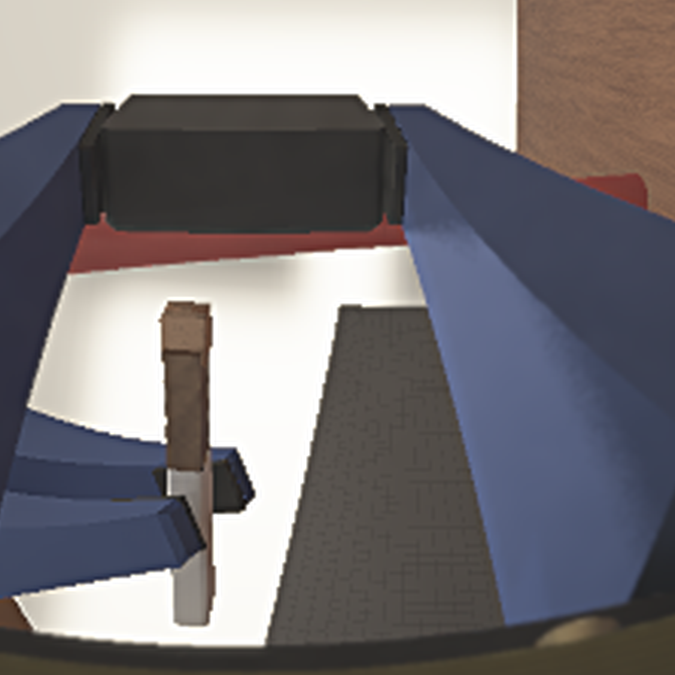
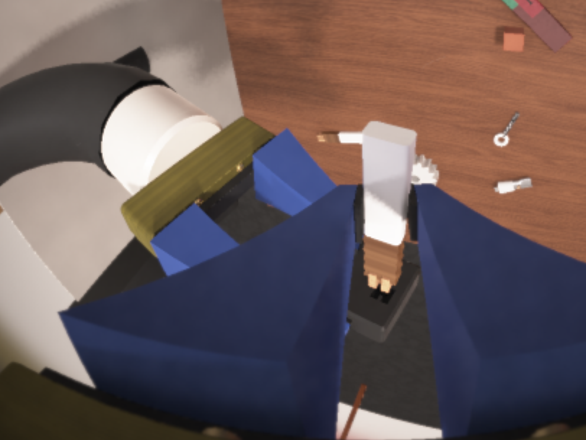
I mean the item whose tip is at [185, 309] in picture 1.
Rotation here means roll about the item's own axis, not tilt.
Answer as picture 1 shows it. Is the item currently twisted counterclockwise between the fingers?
Yes
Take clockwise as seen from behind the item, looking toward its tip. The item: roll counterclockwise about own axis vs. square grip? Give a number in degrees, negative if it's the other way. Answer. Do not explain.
-22.4
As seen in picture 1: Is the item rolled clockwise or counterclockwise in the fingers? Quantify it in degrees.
22.4 degrees counterclockwise
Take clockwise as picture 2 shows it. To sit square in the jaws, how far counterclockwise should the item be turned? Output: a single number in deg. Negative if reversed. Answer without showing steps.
22.4
